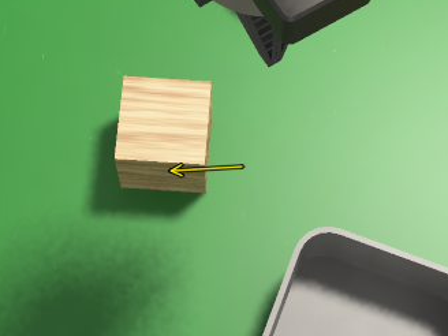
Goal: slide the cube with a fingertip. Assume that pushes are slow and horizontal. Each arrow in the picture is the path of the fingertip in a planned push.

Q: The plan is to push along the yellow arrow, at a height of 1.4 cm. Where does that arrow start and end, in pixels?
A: From (242, 166) to (171, 170)

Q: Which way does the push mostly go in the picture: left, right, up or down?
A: left

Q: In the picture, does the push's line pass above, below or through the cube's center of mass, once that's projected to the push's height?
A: Below it

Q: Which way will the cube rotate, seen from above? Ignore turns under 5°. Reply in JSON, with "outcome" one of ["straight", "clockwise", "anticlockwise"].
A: {"outcome": "clockwise"}
